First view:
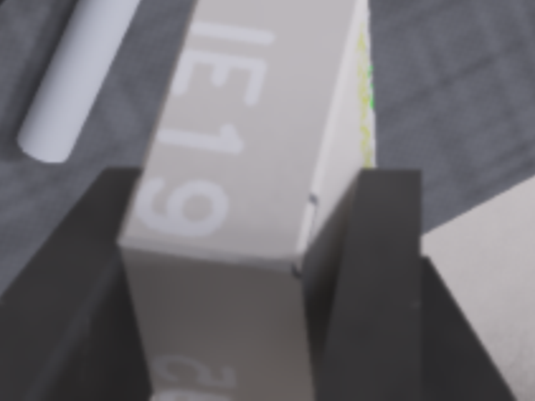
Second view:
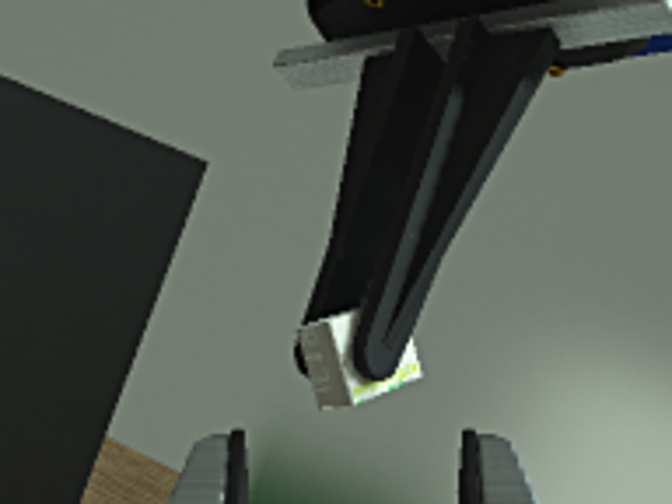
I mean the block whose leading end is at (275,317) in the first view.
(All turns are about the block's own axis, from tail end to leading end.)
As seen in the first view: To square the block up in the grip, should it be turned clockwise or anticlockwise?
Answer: anticlockwise
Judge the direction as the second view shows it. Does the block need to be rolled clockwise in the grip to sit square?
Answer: yes
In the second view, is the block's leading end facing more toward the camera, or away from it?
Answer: toward
